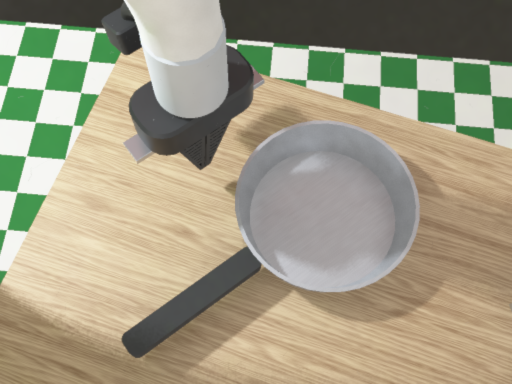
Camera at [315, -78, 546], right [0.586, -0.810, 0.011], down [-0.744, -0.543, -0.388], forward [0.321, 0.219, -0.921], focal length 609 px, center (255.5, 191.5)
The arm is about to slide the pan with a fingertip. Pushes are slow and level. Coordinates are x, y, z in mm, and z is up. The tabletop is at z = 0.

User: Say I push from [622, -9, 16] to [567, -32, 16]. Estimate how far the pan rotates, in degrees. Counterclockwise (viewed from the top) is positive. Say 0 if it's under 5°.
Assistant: -14
